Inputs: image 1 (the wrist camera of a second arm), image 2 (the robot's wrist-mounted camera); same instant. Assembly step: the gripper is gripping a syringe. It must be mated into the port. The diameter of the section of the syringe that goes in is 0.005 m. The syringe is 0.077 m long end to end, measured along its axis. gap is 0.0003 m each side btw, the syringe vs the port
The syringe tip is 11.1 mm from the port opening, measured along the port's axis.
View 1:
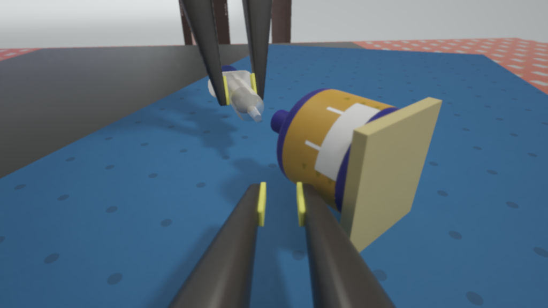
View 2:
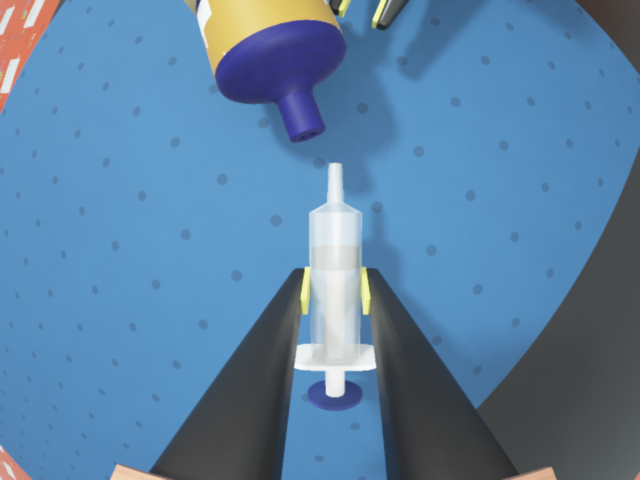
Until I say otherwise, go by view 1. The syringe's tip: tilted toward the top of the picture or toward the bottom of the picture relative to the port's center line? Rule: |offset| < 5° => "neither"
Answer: Down
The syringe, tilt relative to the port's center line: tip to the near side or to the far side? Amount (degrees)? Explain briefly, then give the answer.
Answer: Tip at [258, 118]
50 mm back along its center line: [235, 89]
If it were straight, that would be at [210, 94]
The difference has a component of 18.1 px to the far side
At about 1.34 px/mm, that's 18.1 / 1.34 = 13.5 mm
Its back end leans asin(13.5 / 50) = 16° that way, so its tip points to the near side
Answer: 16° to the near side
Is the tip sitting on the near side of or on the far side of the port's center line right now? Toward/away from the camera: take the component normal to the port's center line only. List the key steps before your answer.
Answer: View 1: tip at [258, 118], port at [279, 120]
View 2: tip at [335, 164], port at [308, 135]
Let g be the gap along the axis, d the offset away from view 1's camera, and s the offset downward in view 1
s ≈ 3.4 mm
In view 1 it looks 10.4 mm out along the axis: 0.71 g - 0.7 d + 0.01 s = 10.4
In view 2 it looks 11.1 mm out along the axis: 0.97 g + 0.13 d + 0.19 s = 11.1
Solving: g = 11.2 mm, d = -3.4 mm
Answer: Near side
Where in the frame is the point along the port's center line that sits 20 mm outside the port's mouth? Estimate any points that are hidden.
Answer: [255, 109]
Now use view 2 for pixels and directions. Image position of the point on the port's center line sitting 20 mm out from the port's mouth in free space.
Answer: [330, 196]
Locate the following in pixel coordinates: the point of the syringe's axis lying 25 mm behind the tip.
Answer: [335, 245]
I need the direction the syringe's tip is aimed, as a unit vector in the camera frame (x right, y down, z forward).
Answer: [0.00, -1.00, -0.07]
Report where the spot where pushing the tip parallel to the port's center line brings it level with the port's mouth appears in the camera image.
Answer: [323, 131]
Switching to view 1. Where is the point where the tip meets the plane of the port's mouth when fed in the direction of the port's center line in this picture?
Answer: [271, 125]
